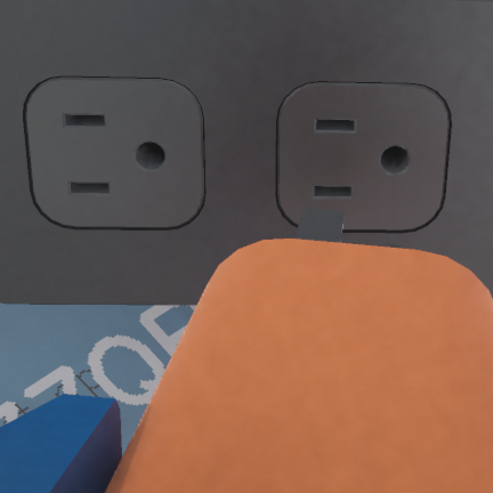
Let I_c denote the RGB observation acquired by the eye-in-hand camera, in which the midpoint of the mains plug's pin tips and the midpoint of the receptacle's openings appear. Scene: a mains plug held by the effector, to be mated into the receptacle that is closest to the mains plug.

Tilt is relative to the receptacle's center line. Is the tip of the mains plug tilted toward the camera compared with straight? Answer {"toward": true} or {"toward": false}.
{"toward": false}
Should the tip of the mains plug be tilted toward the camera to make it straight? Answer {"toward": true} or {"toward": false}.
{"toward": true}
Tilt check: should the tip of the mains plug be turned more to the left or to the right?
left
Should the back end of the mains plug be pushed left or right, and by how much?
Right, 7°
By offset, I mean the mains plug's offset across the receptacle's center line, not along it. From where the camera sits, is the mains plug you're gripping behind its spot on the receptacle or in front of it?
Behind
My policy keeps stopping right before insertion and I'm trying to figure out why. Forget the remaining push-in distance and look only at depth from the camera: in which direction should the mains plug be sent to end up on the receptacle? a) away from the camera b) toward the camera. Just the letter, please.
b
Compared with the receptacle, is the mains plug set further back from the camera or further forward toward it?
Further back
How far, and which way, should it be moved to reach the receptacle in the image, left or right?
4.5 mm right
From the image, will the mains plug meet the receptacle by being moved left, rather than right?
No
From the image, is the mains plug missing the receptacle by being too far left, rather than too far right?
Yes
